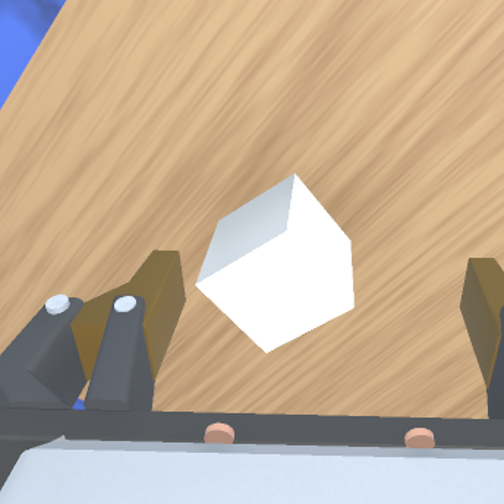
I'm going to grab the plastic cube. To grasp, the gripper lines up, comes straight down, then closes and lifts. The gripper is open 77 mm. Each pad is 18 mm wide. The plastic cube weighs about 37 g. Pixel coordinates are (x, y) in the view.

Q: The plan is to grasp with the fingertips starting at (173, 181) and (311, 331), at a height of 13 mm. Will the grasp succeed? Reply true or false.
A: true
